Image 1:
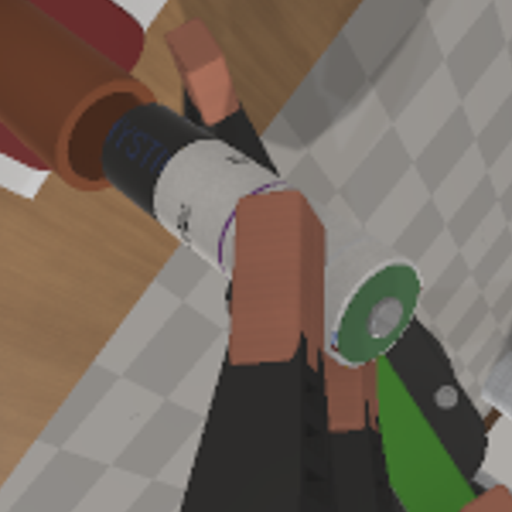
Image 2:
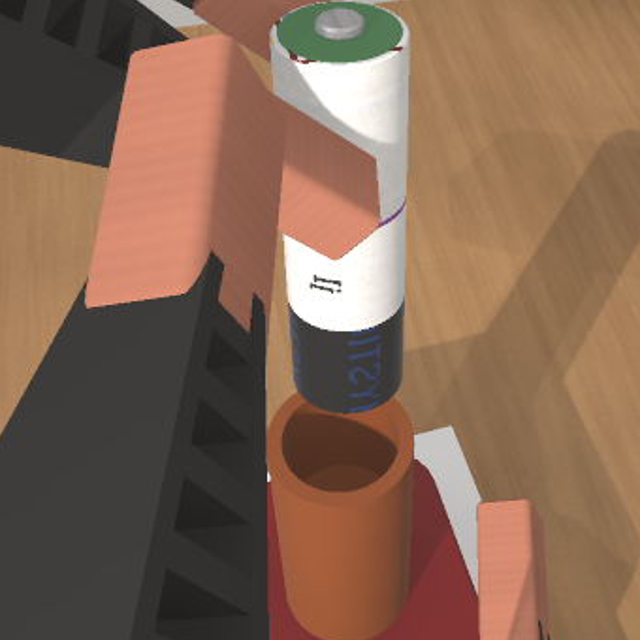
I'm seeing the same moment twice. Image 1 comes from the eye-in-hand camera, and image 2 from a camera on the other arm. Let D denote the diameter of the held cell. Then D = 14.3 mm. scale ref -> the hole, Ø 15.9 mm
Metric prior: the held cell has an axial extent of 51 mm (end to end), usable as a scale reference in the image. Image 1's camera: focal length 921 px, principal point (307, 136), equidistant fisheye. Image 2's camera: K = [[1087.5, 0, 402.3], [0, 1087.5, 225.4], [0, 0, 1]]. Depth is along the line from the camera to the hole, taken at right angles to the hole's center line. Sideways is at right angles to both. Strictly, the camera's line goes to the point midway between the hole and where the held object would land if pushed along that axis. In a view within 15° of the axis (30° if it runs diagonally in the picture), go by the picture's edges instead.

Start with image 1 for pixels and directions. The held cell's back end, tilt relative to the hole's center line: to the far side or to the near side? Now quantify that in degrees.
near side, 8 deg
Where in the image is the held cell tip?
(141, 147)
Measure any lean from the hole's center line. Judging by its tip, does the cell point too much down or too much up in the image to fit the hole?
down
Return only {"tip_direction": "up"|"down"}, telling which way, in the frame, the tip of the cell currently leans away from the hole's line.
{"tip_direction": "down"}
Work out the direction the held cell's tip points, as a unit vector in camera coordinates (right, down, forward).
[-0.66, -0.37, 0.66]
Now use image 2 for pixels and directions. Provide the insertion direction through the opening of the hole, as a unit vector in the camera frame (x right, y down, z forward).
[-0.01, 0.69, 0.72]
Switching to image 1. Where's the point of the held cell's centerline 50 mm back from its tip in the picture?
(380, 314)
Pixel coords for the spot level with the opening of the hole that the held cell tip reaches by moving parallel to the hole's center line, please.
(104, 118)
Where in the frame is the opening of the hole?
(109, 136)
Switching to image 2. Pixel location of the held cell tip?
(348, 374)
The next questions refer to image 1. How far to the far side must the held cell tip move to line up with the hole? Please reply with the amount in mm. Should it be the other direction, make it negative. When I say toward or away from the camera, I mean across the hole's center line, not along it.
3.5
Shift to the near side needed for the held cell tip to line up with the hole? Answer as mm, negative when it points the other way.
-3.5
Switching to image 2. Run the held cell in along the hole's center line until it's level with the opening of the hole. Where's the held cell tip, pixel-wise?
(349, 416)
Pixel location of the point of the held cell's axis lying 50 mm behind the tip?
(339, 29)
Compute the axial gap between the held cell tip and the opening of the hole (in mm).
9.7 mm
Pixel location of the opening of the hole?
(340, 440)
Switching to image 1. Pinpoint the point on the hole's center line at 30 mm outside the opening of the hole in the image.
(233, 235)
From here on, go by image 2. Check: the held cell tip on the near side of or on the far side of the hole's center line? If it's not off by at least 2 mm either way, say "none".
far side
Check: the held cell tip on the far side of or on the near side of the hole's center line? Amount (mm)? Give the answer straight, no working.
far side, 3.6 mm
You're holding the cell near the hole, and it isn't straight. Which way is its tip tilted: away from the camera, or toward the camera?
toward
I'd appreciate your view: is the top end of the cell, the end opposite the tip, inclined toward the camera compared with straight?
No
